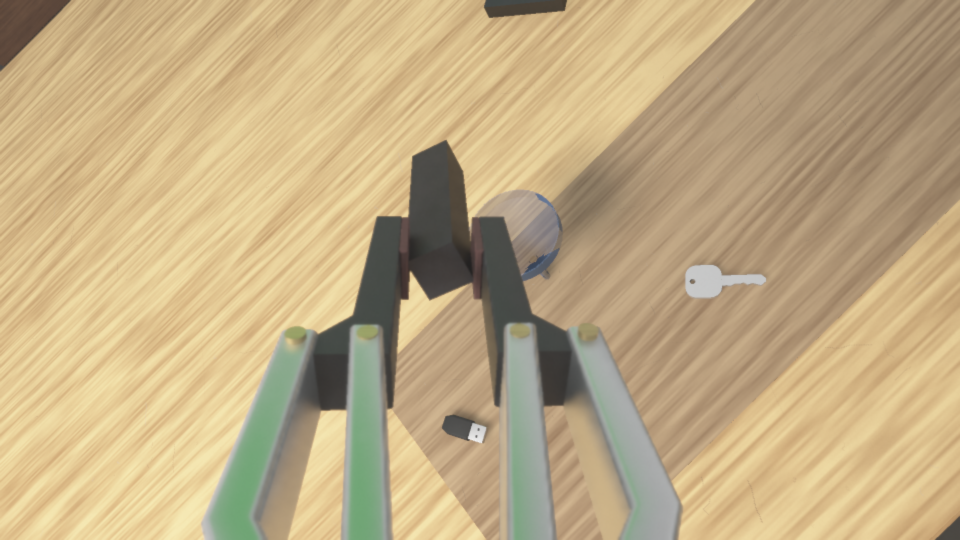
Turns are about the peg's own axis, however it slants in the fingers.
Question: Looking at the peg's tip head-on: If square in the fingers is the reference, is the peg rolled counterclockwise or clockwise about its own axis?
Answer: clockwise

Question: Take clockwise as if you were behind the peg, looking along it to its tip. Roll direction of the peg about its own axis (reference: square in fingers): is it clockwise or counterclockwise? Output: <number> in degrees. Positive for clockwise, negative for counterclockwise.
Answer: -27
